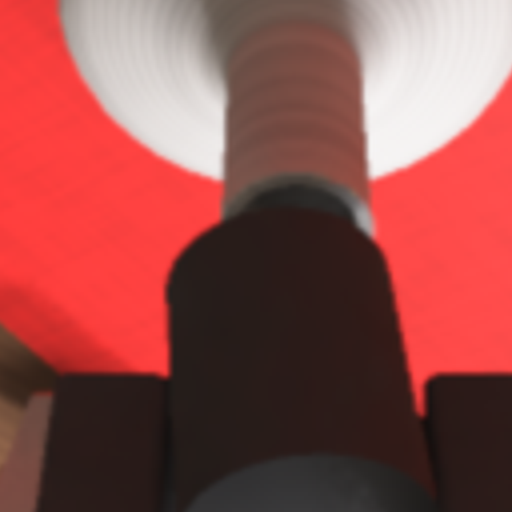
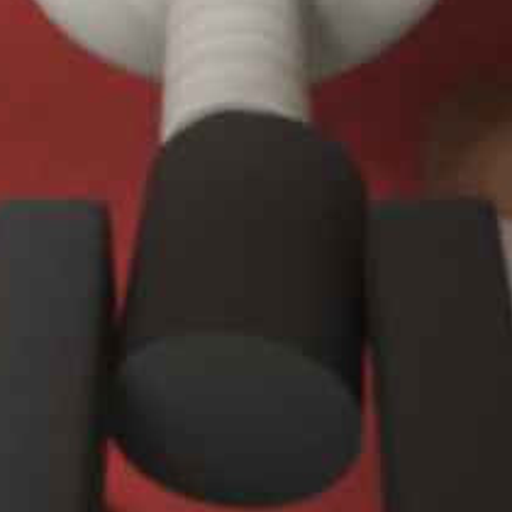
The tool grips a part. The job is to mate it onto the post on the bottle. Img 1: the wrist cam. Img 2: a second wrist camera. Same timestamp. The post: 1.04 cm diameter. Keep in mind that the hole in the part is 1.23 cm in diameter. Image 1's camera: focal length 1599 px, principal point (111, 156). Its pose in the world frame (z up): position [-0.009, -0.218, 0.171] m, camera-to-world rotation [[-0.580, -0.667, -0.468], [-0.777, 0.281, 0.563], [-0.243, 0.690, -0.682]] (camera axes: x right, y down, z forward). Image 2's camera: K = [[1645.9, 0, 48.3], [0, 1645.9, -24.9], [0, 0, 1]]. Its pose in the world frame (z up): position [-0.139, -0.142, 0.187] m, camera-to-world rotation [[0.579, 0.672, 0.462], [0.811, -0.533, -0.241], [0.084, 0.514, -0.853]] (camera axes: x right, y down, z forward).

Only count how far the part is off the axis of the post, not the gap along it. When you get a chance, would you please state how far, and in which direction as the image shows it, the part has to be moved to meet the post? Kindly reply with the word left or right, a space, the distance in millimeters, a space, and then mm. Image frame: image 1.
right 1.3 mm
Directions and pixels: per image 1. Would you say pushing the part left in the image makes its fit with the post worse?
Yes
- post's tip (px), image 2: (236, 155)
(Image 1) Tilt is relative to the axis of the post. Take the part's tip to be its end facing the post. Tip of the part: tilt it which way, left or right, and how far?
5.2° to the right
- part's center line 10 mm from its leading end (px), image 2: (244, 302)
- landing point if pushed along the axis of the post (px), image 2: (255, 148)
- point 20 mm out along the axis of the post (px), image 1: (299, 458)
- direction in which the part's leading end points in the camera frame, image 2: [0.18, -0.56, 0.81]
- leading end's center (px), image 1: (276, 285)
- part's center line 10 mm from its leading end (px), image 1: (291, 403)
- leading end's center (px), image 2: (256, 195)
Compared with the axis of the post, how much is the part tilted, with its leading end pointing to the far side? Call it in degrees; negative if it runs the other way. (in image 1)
-3.6
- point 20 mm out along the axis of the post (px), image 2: (239, 388)
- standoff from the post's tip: 4.5 mm
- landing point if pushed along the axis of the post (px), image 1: (276, 240)
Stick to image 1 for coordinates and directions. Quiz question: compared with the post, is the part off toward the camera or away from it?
Away from it
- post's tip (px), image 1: (296, 233)
